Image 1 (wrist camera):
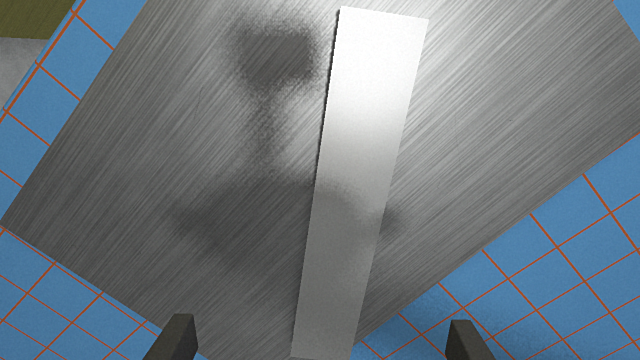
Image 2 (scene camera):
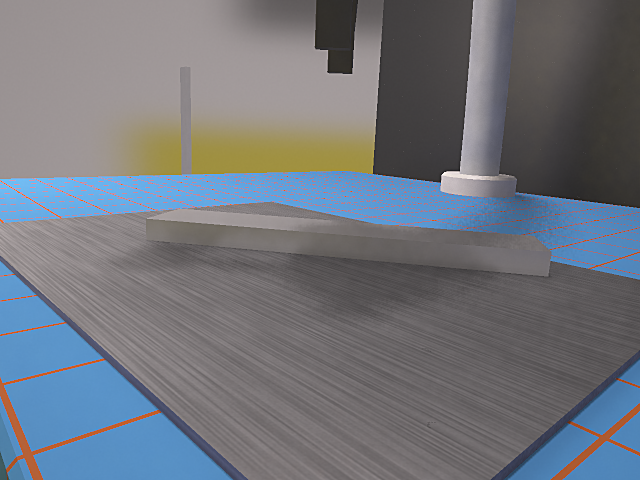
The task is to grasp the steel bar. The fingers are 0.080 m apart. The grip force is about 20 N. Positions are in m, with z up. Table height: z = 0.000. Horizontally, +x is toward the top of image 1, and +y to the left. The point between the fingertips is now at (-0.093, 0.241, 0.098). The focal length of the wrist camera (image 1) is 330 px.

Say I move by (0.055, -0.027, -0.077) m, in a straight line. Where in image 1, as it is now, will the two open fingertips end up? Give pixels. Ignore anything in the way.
(296, 117) and (465, 119)

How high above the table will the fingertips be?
0.021 m

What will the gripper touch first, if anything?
Nothing
